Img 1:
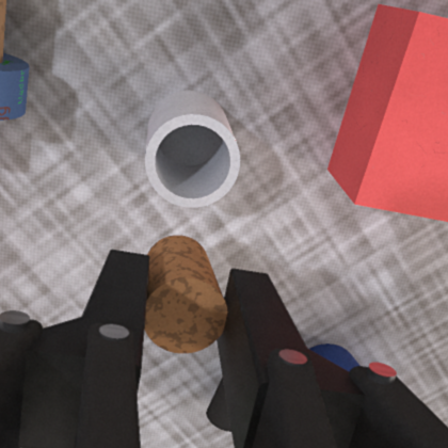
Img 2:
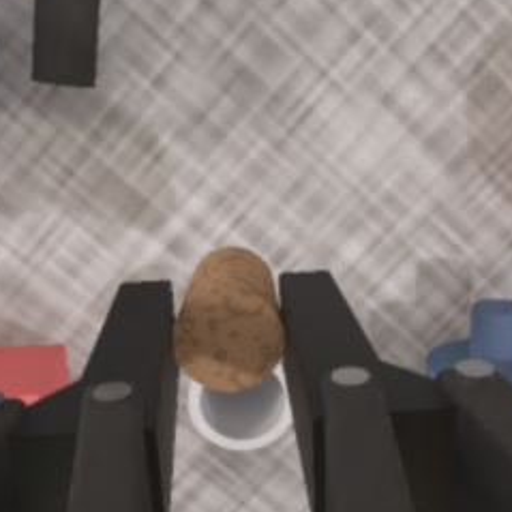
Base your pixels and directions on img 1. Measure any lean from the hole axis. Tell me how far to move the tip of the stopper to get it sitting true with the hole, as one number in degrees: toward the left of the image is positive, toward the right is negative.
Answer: -3°

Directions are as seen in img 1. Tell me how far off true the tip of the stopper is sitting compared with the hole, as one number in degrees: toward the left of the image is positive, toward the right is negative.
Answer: 3°

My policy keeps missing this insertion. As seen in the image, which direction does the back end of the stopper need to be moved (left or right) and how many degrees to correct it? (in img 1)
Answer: Left, 3 degrees

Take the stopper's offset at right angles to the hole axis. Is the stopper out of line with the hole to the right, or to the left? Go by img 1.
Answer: left

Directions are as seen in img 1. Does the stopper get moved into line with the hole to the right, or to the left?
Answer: right

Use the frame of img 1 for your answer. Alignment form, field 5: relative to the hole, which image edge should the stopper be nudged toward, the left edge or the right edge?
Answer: Right edge

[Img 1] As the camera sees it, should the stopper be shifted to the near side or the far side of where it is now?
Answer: the near side

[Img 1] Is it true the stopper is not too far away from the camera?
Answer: No
